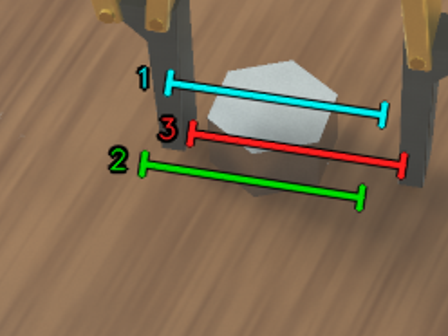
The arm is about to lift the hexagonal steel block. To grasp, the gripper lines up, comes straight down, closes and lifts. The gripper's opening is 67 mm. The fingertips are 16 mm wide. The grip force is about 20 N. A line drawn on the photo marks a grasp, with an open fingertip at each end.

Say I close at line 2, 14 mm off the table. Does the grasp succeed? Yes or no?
No
